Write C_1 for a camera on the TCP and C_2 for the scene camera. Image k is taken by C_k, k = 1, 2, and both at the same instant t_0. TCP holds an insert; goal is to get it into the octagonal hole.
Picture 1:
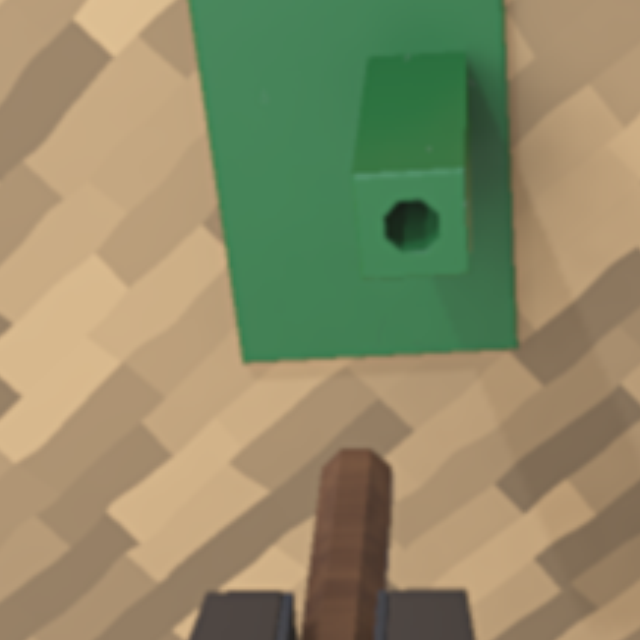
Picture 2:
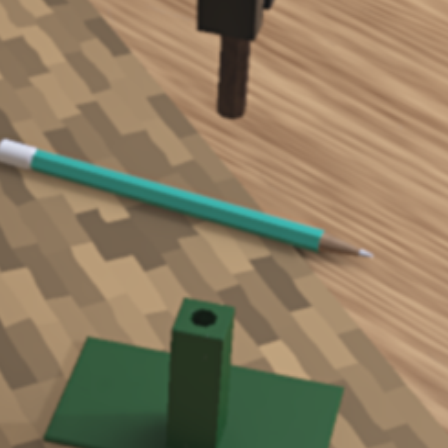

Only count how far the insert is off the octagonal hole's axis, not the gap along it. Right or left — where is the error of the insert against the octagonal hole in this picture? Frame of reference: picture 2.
Right
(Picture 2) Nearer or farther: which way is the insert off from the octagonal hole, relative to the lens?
Farther
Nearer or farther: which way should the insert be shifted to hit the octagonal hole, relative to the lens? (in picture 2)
Nearer
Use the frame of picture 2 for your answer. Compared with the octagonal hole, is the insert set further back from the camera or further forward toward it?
Further back
